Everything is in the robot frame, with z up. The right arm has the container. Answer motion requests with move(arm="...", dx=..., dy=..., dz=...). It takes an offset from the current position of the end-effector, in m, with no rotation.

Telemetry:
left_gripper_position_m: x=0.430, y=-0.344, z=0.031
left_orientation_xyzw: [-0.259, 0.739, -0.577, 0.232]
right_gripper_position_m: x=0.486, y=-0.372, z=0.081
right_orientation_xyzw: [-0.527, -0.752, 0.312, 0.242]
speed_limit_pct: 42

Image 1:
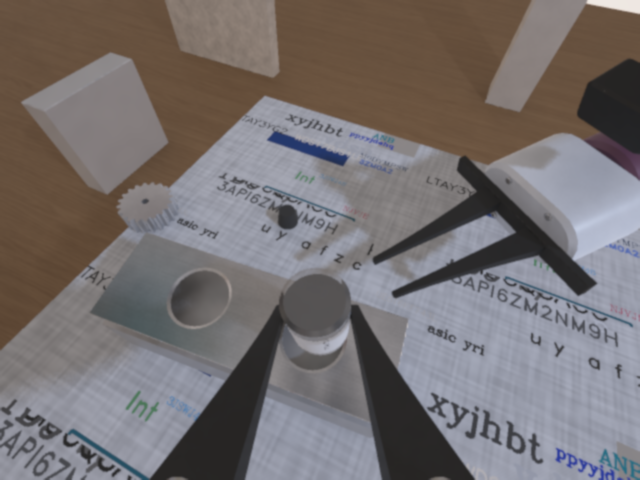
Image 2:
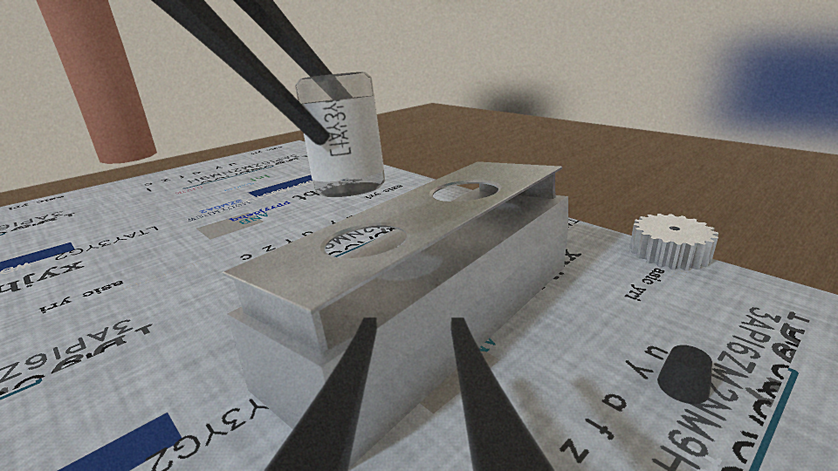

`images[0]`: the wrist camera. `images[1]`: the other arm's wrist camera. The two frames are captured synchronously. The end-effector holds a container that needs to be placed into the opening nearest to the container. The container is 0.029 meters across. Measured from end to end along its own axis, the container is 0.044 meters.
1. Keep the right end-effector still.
move(arm="right", dx=0.000, dy=0.000, dz=0.000)
